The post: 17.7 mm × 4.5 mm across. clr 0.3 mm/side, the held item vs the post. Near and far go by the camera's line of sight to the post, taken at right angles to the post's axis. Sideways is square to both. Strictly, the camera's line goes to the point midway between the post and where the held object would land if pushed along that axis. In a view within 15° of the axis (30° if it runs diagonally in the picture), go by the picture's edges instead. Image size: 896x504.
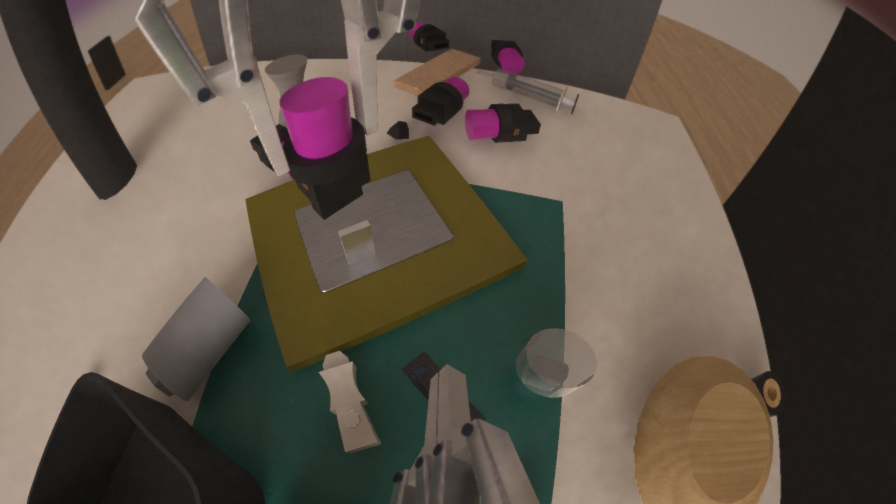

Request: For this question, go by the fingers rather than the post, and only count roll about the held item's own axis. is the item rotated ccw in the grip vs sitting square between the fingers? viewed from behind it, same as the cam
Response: yes
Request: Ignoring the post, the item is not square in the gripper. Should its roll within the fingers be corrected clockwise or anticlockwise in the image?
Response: Clockwise
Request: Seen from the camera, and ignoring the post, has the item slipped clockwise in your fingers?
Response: No
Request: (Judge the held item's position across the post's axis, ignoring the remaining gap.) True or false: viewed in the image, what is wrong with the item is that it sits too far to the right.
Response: False
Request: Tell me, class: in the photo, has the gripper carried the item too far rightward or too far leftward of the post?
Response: It has carried it too far leftward.
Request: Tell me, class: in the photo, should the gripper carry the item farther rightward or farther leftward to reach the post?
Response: It should carry it farther rightward.
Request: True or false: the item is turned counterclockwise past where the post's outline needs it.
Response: True
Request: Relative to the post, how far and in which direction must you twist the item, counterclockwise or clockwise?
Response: Twist it 17° clockwise.
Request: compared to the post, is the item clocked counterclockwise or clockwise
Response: counterclockwise
